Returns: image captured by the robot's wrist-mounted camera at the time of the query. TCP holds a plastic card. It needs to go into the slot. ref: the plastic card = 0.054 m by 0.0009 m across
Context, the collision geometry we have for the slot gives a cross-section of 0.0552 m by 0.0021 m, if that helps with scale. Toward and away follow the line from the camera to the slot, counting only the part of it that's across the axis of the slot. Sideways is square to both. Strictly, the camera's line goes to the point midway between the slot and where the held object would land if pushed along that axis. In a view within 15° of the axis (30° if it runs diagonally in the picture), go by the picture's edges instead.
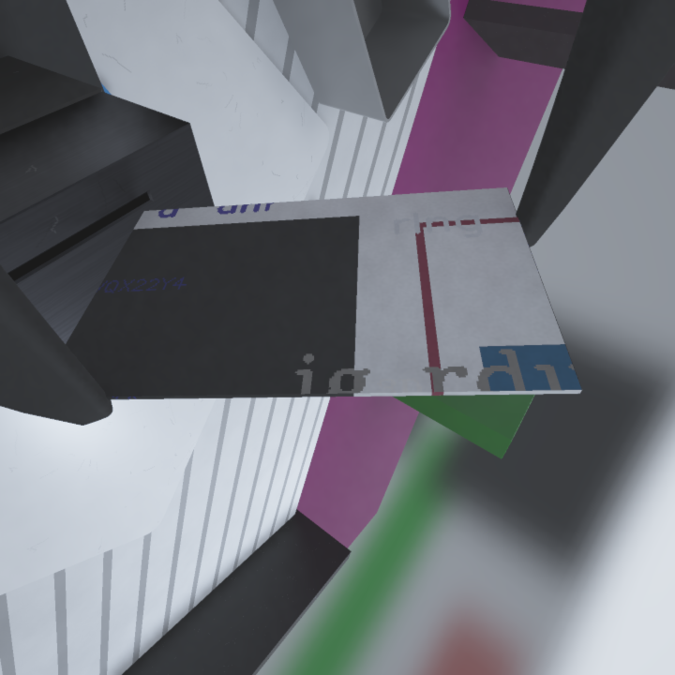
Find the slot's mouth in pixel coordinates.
(47, 257)
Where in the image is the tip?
(99, 287)
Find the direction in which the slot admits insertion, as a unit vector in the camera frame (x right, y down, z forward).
[-0.80, -0.44, 0.40]
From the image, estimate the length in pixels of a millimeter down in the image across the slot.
4.8
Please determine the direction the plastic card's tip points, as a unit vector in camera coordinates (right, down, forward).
[-0.99, 0.03, 0.11]
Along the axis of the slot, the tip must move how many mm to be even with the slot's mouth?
16.4 mm
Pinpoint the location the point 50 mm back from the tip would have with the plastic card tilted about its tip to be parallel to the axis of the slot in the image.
(283, 410)
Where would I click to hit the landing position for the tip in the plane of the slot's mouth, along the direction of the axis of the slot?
(56, 258)
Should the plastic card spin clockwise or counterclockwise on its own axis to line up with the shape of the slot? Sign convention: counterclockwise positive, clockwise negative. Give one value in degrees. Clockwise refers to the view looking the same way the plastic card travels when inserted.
0
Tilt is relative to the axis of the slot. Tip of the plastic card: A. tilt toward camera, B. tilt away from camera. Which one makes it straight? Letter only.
B
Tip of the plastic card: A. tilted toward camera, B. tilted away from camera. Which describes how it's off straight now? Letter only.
A
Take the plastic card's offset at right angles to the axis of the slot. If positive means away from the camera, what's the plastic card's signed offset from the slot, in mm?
+1.7 mm
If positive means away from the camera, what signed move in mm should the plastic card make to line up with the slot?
-1.7 mm
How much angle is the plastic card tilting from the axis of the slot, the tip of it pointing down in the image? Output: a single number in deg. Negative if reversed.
33
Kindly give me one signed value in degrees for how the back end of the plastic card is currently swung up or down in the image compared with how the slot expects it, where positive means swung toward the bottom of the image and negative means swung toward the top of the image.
-33°
